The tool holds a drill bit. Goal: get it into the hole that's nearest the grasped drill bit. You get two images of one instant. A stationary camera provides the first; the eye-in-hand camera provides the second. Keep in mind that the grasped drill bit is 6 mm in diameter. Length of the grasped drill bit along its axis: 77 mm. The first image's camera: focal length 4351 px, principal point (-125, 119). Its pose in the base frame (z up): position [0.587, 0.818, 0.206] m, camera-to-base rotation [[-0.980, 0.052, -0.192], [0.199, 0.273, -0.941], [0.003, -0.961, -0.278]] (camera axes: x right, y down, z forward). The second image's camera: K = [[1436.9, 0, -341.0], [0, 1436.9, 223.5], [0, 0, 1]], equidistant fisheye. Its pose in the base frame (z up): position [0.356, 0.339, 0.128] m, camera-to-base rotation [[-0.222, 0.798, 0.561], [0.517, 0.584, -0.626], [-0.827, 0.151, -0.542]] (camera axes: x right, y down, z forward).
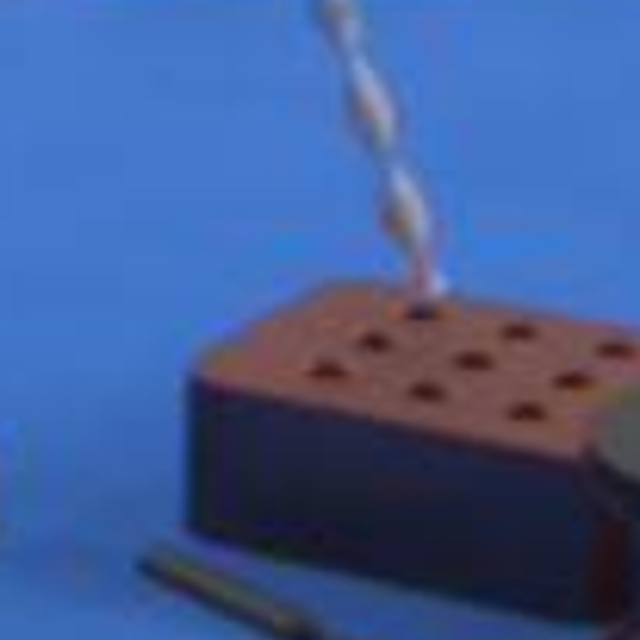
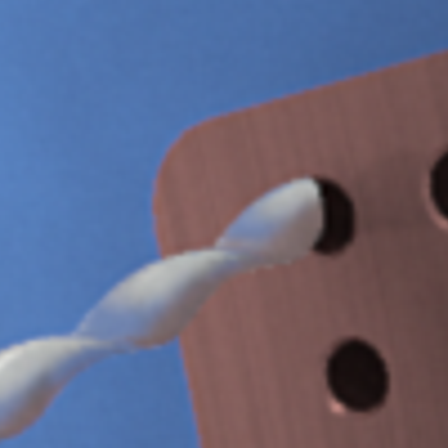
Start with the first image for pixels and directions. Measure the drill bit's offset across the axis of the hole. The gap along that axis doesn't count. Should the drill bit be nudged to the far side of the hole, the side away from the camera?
No
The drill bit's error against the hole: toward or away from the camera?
Away
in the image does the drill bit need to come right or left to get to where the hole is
left
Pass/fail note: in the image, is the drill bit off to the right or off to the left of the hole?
Off to the right
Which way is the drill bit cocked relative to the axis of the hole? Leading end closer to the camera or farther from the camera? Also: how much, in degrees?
farther, 5 degrees
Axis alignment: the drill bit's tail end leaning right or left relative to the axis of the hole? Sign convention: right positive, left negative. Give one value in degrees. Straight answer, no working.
-20
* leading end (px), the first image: (428, 296)
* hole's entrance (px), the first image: (421, 312)
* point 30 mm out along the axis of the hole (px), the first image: (430, 92)
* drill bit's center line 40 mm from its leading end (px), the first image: (334, 22)
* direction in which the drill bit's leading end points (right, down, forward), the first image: [0.34, 0.89, 0.30]
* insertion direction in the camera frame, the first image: [0.00, 0.96, 0.28]
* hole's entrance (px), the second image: (320, 218)
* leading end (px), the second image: (310, 209)
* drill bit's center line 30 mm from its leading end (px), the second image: (40, 374)
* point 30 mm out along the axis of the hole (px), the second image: (103, 283)
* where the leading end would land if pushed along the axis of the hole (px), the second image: (322, 206)
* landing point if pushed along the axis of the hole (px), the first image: (428, 310)
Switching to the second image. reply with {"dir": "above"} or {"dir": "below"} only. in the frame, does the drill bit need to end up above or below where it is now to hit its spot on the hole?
{"dir": "below"}
